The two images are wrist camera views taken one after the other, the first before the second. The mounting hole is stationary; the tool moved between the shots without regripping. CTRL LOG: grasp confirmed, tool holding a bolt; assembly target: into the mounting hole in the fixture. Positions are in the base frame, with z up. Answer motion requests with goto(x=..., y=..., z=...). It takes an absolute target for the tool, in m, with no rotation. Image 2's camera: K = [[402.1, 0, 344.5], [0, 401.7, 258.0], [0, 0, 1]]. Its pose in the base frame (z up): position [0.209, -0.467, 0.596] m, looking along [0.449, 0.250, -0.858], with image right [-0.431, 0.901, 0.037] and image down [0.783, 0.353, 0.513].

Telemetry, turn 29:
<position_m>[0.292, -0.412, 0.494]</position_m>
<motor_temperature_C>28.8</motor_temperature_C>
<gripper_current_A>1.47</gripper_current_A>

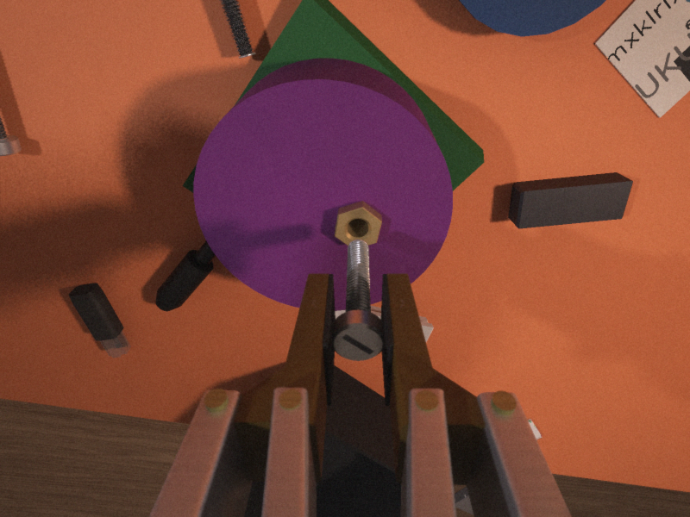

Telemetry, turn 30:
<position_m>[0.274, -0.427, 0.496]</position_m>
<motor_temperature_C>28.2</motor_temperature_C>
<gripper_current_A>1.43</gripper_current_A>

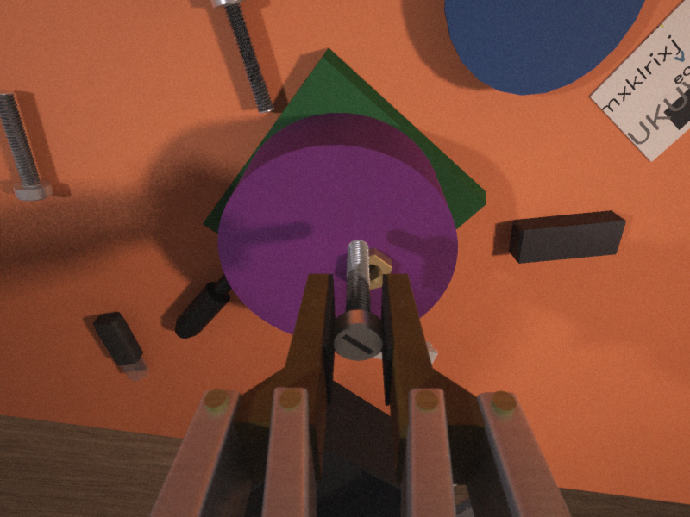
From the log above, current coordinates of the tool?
[0.274, -0.427, 0.496]
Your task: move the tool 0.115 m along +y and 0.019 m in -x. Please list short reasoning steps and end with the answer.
Now at [0.274, -0.427, 0.496]
Move by [-0.019, 0.115, 0.000]
x: 0.274 - 0.019 = 0.255
y: -0.427 + 0.115 = -0.312
z: 0.496 + 0.000 = 0.496
=> goto(x=0.255, y=-0.312, z=0.496)
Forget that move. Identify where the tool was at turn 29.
[0.292, -0.412, 0.494]
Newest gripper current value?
1.43 A
